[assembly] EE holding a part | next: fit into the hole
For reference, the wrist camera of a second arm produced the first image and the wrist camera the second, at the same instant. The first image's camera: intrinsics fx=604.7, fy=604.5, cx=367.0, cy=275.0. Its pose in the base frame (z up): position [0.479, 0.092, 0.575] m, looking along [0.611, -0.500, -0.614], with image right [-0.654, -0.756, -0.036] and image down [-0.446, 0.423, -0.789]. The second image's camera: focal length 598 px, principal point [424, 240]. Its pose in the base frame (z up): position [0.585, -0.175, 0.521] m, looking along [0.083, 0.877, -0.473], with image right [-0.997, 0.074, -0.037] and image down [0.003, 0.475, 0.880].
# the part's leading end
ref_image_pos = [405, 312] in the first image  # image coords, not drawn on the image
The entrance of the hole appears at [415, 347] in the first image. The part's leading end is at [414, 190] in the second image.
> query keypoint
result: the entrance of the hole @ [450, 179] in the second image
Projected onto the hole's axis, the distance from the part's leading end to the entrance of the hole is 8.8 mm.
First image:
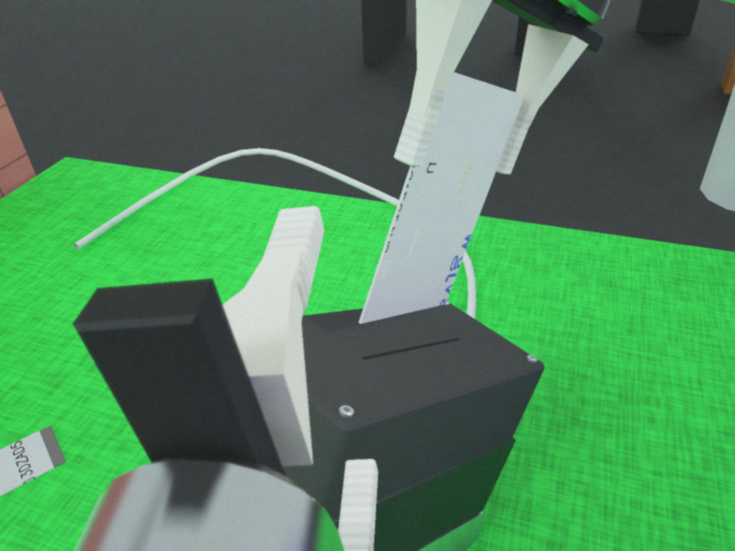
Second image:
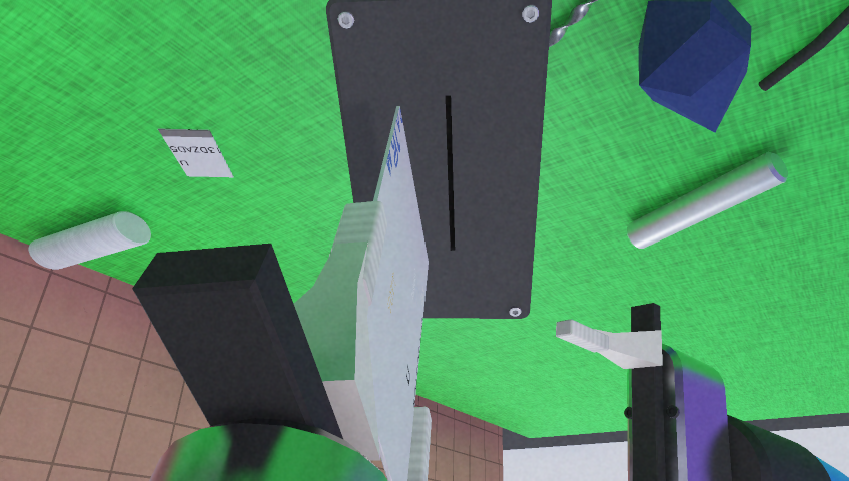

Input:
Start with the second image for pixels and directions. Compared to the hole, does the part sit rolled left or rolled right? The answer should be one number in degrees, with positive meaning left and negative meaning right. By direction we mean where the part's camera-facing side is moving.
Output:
5

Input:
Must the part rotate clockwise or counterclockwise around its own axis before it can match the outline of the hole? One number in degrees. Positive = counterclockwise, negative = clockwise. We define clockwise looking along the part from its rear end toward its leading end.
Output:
-5

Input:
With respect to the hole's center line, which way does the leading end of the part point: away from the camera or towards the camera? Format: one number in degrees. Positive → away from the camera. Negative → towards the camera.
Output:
0

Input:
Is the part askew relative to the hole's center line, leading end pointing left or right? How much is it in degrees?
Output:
0°

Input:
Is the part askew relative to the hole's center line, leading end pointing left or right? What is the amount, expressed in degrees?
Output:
0°

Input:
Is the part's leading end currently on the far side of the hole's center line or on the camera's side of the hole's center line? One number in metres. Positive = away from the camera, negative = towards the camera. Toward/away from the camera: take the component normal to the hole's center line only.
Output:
-0.0002

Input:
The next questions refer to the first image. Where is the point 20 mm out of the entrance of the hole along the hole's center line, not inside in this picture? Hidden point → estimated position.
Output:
[433, 300]

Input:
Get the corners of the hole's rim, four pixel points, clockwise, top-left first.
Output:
[362, 356], [456, 338], [459, 340], [365, 359]

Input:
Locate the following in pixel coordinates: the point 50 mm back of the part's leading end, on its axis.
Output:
[450, 187]

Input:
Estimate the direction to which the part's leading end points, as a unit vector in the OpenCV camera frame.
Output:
[-0.29, 0.89, 0.34]

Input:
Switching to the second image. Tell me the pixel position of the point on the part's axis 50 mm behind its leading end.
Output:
[396, 304]

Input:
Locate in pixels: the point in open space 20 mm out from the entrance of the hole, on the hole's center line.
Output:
[448, 216]

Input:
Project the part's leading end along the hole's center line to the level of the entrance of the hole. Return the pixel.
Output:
[416, 175]

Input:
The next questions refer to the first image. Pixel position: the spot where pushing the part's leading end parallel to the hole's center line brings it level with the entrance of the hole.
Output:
[398, 333]
